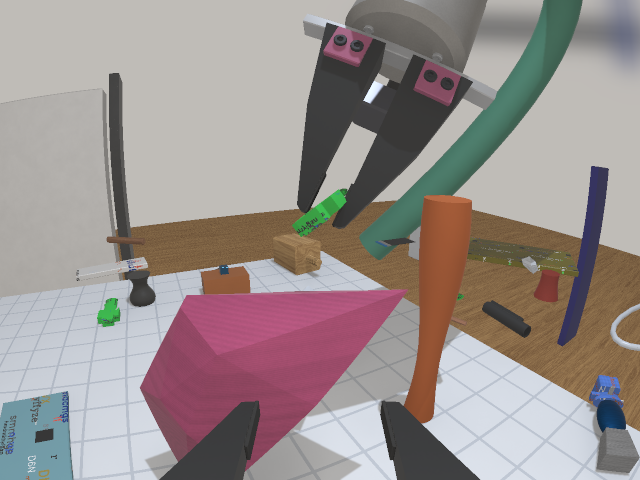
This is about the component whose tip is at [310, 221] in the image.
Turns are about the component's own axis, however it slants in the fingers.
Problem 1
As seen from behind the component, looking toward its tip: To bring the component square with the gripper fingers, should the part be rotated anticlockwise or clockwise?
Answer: clockwise
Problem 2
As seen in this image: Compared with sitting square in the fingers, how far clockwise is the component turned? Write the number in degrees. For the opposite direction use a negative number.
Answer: 29.2
